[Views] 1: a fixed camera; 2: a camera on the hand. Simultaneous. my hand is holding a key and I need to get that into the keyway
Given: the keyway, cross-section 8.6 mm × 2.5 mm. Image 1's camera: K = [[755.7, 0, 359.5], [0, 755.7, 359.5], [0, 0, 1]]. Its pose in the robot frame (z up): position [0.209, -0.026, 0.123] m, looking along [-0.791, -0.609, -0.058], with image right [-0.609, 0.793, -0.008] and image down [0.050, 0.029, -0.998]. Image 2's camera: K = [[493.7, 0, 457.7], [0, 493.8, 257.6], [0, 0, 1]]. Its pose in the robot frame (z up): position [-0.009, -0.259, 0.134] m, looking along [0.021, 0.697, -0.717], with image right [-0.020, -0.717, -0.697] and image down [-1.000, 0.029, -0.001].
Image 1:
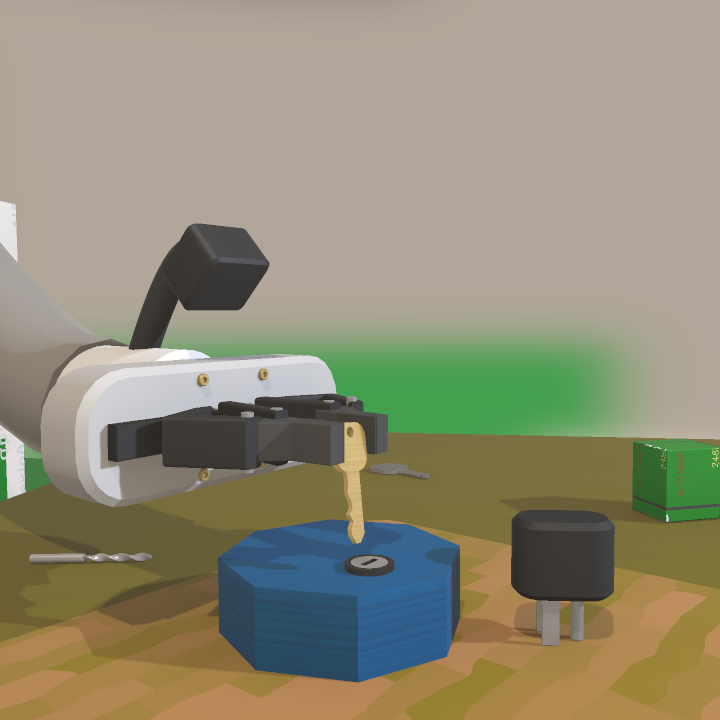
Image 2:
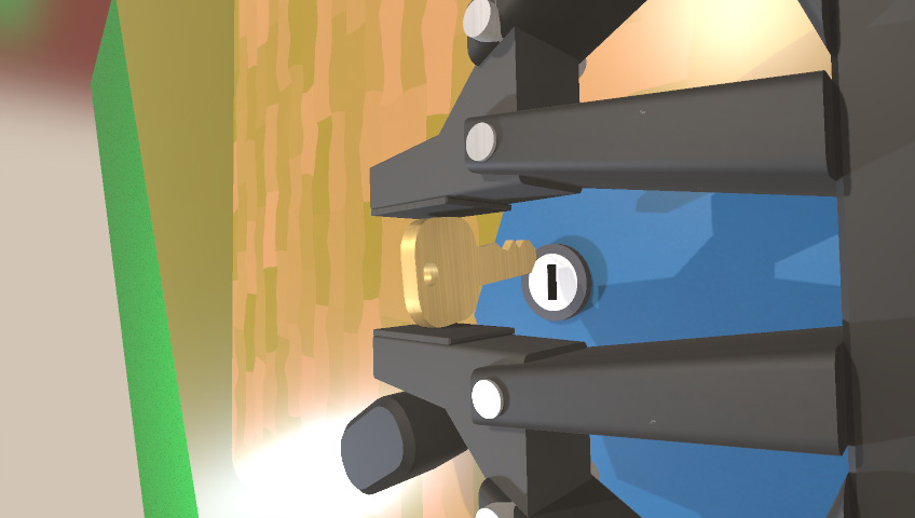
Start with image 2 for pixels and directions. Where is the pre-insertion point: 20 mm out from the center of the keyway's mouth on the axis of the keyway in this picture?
[499, 285]
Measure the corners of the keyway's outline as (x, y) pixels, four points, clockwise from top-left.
[547, 264], [556, 264], [557, 300], [548, 299]
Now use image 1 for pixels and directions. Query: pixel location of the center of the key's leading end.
[356, 543]
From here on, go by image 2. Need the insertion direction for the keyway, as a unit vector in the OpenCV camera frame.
[0.70, 0.00, 0.72]
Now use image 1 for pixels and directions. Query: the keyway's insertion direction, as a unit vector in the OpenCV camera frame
[0.01, 1.00, 0.06]
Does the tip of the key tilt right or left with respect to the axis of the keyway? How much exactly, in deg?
5 degrees right
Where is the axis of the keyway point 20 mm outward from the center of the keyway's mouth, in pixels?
[368, 509]
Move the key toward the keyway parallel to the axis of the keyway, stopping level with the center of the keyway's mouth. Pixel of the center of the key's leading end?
[357, 566]
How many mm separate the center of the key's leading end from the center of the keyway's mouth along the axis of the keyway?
8.7 mm
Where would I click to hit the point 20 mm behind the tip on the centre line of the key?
[352, 487]
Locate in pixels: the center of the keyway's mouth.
[369, 562]
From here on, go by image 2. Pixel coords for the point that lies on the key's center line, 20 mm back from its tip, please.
[488, 262]
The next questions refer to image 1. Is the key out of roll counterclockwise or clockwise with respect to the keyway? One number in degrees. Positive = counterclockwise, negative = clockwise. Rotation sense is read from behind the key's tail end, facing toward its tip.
0
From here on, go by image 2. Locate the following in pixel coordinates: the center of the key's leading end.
[532, 254]
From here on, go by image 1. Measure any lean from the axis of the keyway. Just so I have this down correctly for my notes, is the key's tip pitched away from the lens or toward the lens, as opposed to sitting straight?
Toward
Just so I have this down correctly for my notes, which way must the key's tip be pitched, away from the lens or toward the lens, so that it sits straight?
Away
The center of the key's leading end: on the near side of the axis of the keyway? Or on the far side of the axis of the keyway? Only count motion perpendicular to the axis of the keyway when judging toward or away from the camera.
near side
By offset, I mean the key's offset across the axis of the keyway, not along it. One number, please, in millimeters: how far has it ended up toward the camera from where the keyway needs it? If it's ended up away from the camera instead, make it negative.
+5.0 mm
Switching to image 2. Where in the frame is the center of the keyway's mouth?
[552, 282]
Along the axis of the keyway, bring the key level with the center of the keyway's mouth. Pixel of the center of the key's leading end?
[553, 254]
